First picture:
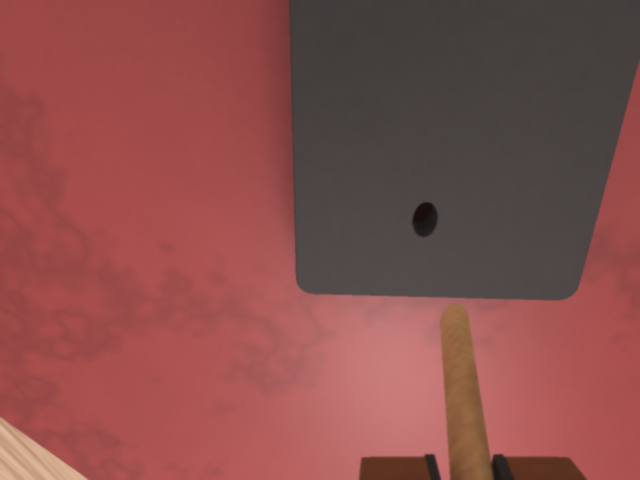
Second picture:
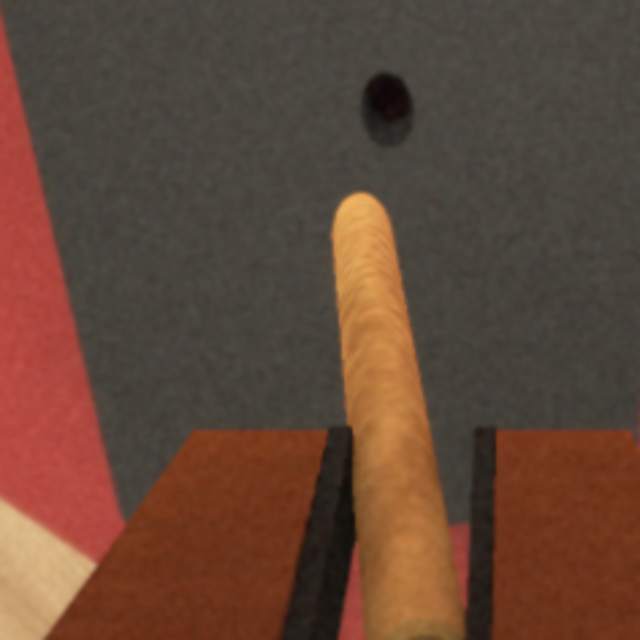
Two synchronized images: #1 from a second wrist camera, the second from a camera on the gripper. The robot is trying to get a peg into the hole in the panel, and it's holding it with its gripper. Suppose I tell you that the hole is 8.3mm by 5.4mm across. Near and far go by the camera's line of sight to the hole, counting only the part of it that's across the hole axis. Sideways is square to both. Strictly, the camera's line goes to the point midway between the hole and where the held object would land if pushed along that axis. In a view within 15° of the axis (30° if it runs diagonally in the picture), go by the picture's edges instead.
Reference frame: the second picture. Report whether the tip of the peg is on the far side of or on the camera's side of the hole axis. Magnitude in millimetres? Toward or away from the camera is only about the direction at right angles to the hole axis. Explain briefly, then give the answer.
The second picture: tip at [362, 236], hole at [387, 111]
The first picture: tip at [454, 320], hole at [425, 219]
Let g be the gap along the axis, d the offset away from the second picture's camera, and s the offset to the right in the second picture
s ≈ -0.6 mm
In the second picture it looks 9.3 mm out along the axis: 0.36 g + 0.93 d + 0.01 s = 9.3
In the first picture it looks 16.7 mm out along the axis: 0.42 g - 0.75 d - 0.51 s = 16.7
Solving: g = 33.6 mm, d = -3.0 mm
=> 3.0 mm to the camera's side

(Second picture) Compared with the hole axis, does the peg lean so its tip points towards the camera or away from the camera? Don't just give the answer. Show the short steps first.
If it were straight, the peg would be seen about 28° from end-on
It's seen about 26° from end-on
Its tail end leans 28 - 26 = 2° towards the camera, so its tip points away from the camera
=> away

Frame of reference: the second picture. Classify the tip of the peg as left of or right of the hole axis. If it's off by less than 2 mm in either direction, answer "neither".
neither

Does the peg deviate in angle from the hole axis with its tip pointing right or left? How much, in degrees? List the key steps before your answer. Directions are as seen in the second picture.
Tip at [362, 236]
30 mm back along its center line: [396, 490]
If it were straight, that would be at [322, 508]
The difference has a component of 71.1 px right
At about 19.84 px/mm, that's 71.1 / 19.84 = 3.6 mm
Its tail end leans asin(3.6 / 30) = 7° that way, so its tip points left
=> 7° left
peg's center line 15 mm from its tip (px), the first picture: [461, 387]
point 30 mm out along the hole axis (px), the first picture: [451, 292]
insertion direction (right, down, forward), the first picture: [0.05, -0.43, 0.90]
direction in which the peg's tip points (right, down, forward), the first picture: [0.18, -0.45, 0.88]
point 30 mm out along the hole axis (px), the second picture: [369, 249]
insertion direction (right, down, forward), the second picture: [-0.05, -0.50, 0.86]
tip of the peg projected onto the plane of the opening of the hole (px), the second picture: [384, 83]
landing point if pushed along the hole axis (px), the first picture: [424, 232]

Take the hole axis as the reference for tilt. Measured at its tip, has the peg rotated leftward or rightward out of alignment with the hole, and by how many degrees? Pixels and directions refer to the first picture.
Rightward, 7°

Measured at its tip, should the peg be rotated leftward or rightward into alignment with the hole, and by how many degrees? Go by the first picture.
Leftward, 7°

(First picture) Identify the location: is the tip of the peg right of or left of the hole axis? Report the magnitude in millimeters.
1.1 mm left
